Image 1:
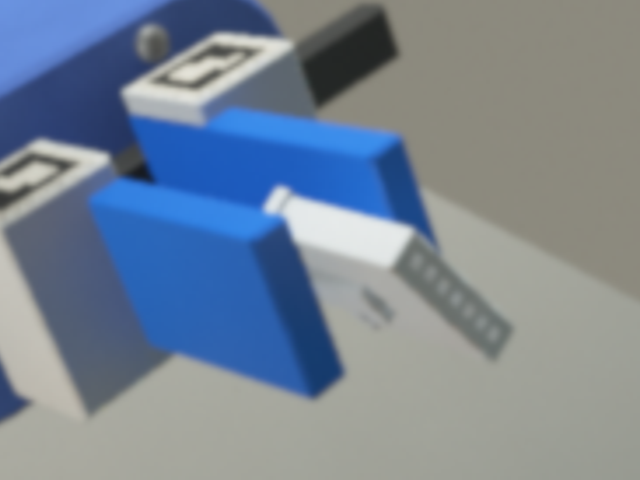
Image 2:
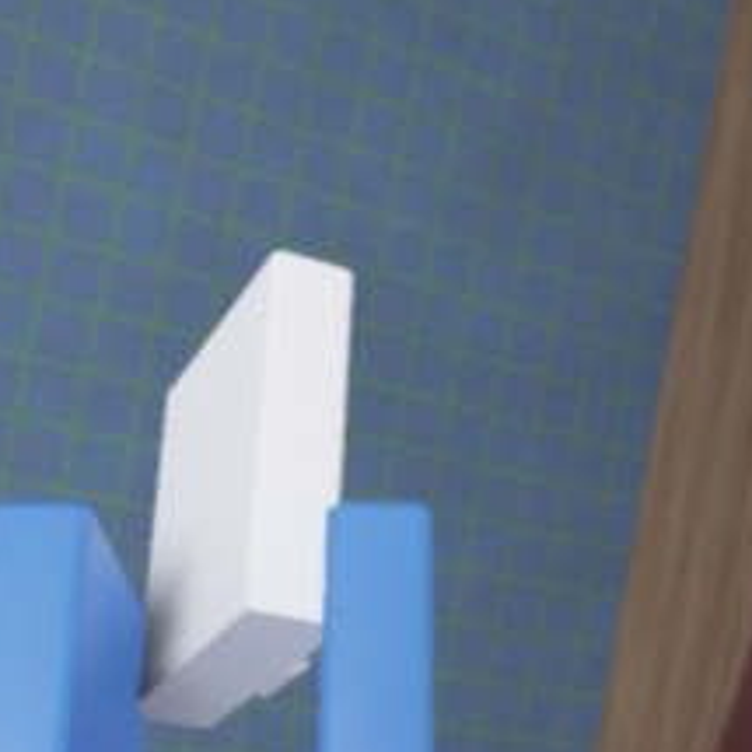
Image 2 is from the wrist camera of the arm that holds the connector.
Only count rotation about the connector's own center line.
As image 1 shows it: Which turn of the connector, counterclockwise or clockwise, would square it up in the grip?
Clockwise
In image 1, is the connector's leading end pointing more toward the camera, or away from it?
Toward
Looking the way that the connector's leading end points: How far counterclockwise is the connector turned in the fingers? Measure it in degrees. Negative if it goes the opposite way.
-26
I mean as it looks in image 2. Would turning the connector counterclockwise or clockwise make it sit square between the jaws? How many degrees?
26° counterclockwise
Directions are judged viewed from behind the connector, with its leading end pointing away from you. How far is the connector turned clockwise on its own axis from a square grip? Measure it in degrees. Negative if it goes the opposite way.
26
